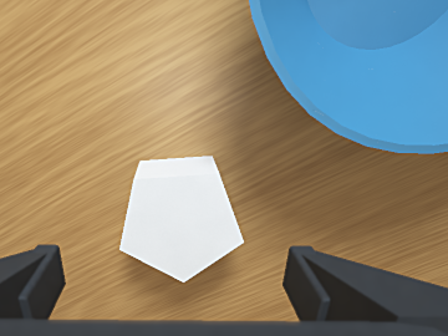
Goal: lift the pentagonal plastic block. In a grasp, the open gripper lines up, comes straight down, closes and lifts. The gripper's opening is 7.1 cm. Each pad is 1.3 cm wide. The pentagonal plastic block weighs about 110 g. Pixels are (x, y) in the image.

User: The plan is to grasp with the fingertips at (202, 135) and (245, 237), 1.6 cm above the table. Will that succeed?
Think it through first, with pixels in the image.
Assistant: Way in: clear.
The fingers overlap it by 1.8 cm from their tips.
Width at the pads: 4.8 cm
Once gripped, the pads press on it about 20° from head-on.
Weight: about 110 g
Center of mass: (179, 215), 3.0 cm horizontally from the middle of where it's gripped
The pads can hold that.
Answer: Yes.
